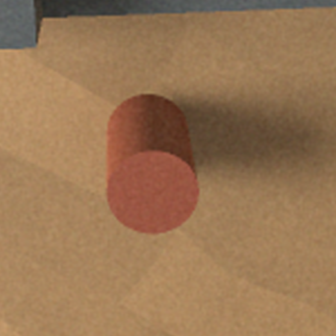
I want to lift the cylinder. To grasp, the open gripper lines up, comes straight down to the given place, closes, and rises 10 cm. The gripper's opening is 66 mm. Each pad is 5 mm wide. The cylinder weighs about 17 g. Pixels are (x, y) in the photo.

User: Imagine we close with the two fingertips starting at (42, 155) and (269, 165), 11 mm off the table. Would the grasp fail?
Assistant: No.
